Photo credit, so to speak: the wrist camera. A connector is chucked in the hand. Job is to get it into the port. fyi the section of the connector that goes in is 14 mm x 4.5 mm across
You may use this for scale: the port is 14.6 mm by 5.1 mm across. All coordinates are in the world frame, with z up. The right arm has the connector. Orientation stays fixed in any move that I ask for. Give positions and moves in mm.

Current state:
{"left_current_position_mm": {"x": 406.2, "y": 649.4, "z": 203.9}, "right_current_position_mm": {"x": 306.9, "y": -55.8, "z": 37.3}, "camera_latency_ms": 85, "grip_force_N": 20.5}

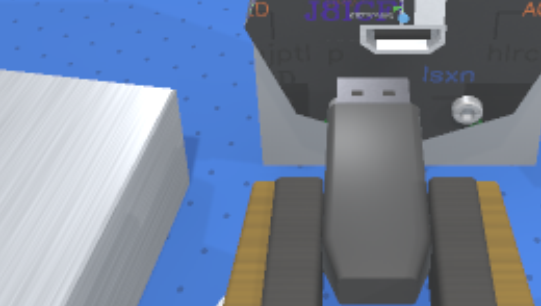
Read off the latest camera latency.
85 ms
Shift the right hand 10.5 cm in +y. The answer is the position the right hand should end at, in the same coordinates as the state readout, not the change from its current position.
{"x": 306.9, "y": 49.2, "z": 37.3}
